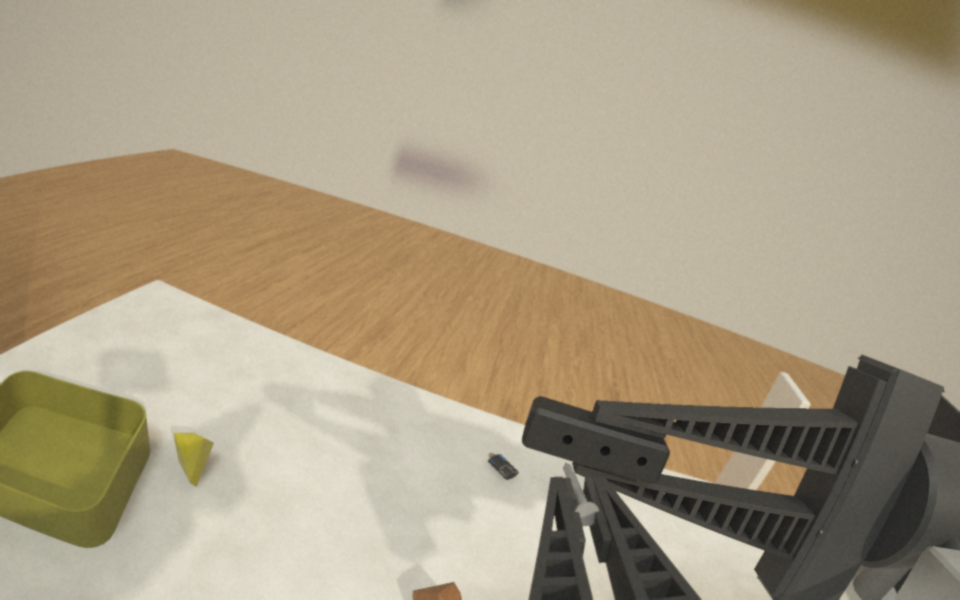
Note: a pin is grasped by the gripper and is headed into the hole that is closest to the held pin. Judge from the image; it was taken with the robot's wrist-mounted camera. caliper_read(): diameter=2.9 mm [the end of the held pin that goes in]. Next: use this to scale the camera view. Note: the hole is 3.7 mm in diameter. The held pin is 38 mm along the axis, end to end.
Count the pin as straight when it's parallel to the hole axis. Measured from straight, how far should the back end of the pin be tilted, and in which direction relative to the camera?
4°, away from the camera
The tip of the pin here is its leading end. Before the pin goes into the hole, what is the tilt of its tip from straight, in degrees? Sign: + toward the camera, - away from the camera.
-4°
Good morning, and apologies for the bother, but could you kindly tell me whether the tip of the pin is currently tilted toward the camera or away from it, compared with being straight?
Away
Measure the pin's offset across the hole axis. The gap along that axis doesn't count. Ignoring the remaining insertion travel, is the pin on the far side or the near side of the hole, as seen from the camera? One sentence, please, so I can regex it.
It is on the far side.
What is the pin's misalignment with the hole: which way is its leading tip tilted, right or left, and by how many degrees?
Left, 8 degrees
